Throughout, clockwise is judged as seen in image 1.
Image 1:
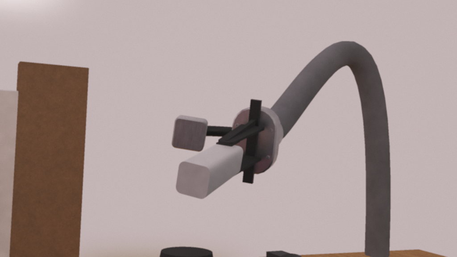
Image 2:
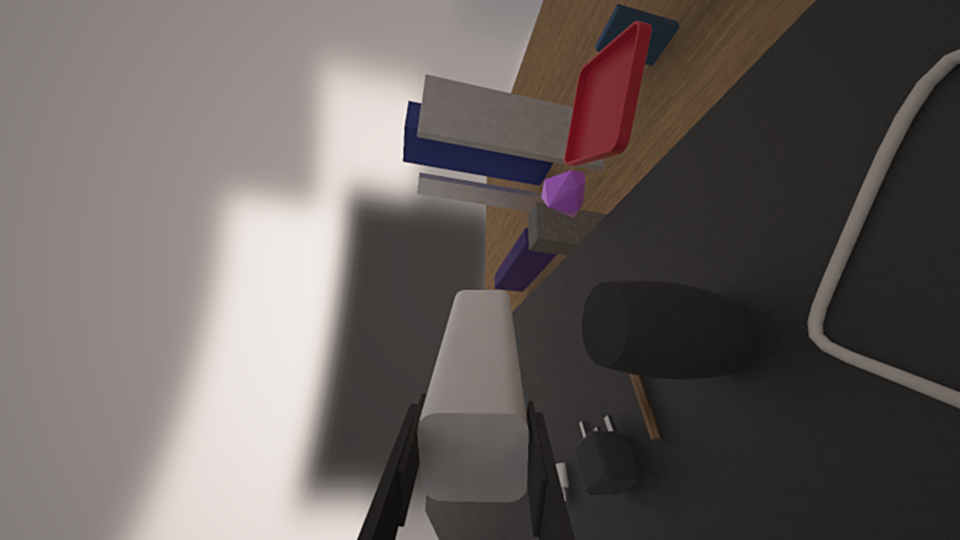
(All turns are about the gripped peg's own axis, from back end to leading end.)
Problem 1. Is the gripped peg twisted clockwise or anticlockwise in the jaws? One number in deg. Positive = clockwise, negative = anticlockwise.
4
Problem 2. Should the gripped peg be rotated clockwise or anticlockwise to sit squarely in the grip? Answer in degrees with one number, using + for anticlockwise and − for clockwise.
4
